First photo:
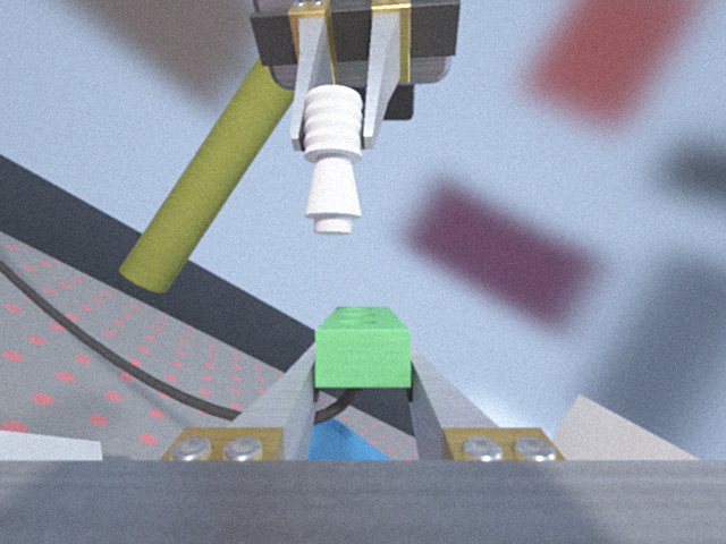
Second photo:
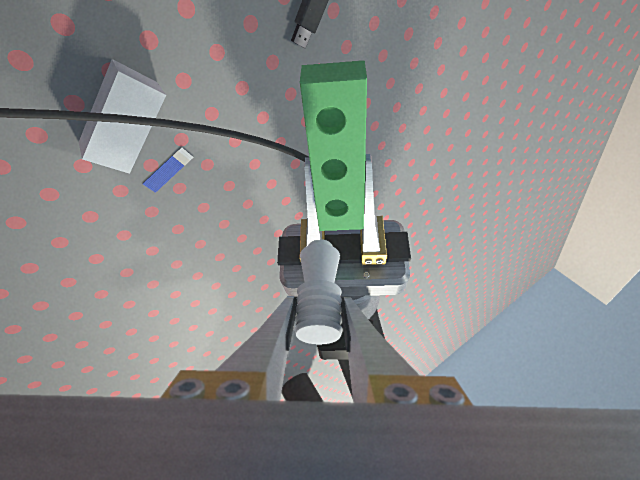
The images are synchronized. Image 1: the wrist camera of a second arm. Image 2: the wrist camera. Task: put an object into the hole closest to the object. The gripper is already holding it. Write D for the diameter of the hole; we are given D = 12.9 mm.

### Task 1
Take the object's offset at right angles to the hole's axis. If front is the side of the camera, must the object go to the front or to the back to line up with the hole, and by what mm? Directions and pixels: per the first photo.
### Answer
To the front, 3.6 mm.
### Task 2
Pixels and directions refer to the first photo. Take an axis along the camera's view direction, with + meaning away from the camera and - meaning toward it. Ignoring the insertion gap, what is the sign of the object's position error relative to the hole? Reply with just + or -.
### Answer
+
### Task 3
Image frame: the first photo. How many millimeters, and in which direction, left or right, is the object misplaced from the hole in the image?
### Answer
8.1 mm, left
